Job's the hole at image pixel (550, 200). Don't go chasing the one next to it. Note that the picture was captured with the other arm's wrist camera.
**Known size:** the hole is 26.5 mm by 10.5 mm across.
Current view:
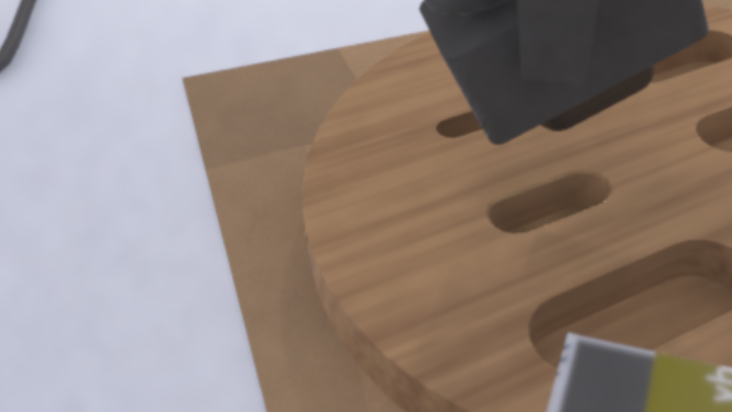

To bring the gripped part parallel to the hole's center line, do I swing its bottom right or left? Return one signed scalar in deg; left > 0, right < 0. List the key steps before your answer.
Bottom at (596, 95)
10 mm back along its center line: (583, 60)
If it were straight, that would be at (600, 51)
The difference has a component of 17.1 px left
At about 5.31 px/mm, that's 17.1 / 5.31 = 3.2 mm
Its upper end leans asin(3.2 / 10) = 19° that way, so its bottom points right
=> 19
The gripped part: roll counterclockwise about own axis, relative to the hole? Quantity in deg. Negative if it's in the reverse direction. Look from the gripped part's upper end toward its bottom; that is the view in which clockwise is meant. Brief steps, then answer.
Across its bottom, its midline runs from (543, 123) to (650, 67)
Matched to the hole, that would run from (548, 131) to (643, 60)
So it's rolled about 12° clockwise
=> -12
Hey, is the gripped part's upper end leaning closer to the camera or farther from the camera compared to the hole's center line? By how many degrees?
closer, 15 degrees
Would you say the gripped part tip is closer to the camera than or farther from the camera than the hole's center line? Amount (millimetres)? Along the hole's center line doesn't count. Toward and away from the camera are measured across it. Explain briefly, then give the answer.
Bottom at (596, 95), hole at (550, 200)
Gap along the axis ≈ 16.7 mm
Pushed straight in, it lands at (589, 162)
Its miss has a component of 40.8 px farther from the camera
Scale that way ≈ 3.11 px/mm
Offset = 40.8 / 3.11 = 13.1 mm
=> farther, 13.1 mm
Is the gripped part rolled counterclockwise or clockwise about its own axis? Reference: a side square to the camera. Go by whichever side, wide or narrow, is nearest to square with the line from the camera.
counterclockwise
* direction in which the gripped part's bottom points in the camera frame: [0.33, 0.61, 0.72]
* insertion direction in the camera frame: [-0.02, 0.79, 0.61]
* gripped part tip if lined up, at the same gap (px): (555, 131)
